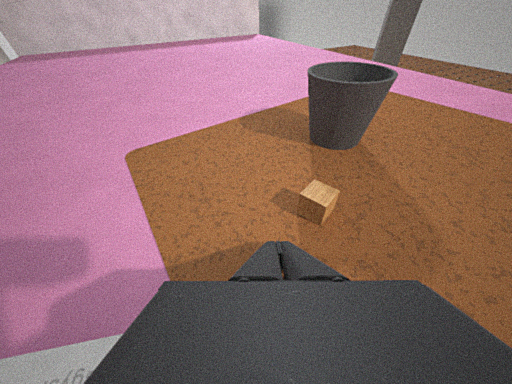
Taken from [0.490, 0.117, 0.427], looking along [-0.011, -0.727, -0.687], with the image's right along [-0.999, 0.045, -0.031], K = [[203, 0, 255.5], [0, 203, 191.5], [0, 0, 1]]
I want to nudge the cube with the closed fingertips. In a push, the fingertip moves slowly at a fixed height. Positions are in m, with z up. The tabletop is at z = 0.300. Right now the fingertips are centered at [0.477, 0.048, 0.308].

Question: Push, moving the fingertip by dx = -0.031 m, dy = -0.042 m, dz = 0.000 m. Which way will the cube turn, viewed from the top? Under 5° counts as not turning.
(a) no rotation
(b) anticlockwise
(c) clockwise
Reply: c

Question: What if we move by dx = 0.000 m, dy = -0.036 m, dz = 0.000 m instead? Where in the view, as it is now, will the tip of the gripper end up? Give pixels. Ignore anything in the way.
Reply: [272, 208]

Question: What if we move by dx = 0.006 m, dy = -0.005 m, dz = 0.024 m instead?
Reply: [268, 221]

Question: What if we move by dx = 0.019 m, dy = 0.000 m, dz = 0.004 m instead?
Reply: [249, 247]

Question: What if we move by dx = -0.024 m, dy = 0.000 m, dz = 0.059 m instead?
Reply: [336, 176]

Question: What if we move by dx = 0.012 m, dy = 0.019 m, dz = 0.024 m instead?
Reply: [261, 259]
